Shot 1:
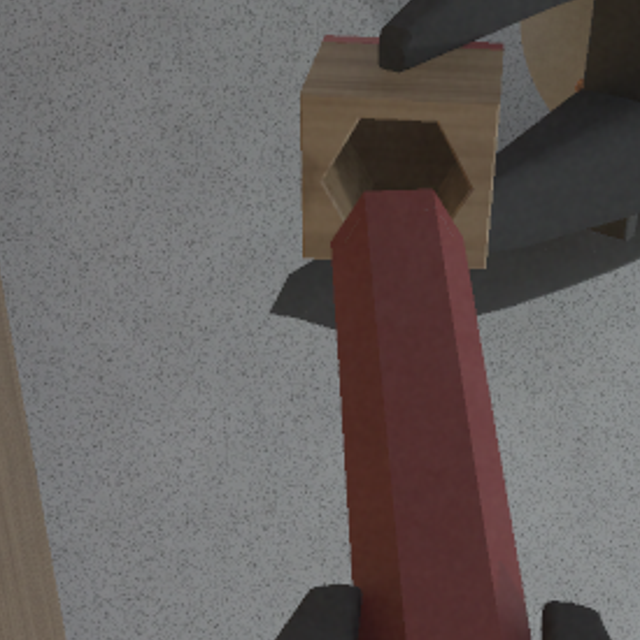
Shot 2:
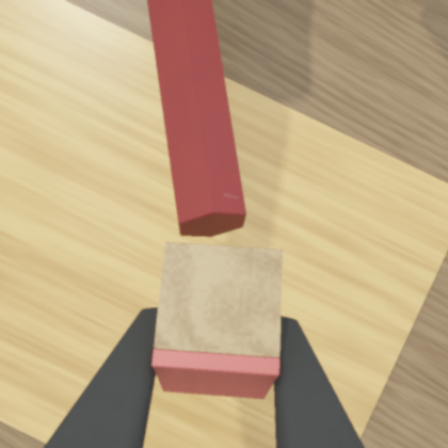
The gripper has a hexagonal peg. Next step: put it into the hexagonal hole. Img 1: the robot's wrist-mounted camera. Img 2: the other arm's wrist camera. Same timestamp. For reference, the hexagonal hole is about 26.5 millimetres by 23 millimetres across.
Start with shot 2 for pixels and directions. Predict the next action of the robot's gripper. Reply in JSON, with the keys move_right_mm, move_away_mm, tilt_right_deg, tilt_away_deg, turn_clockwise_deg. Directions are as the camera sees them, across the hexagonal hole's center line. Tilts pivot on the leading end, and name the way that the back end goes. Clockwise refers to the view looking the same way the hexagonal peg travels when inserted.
{"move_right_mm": 3.8, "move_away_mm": 1.3, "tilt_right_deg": 12, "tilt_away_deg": 9, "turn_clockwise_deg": 0}
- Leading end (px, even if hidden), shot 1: (396, 237)
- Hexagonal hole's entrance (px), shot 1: (396, 185)
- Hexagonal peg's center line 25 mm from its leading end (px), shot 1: (408, 335)
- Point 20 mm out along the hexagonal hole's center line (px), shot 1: (385, 233)
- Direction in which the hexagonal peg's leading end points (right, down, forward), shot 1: [-0.05, -0.79, 0.60]
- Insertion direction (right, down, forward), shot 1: [0.11, -0.64, 0.76]
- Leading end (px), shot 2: (212, 226)
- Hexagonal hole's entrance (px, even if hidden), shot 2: (222, 270)
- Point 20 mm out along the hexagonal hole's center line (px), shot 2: (226, 209)
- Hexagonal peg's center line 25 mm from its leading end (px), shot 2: (200, 148)
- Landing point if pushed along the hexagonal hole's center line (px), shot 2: (209, 267)
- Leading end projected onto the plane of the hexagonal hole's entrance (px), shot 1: (403, 206)
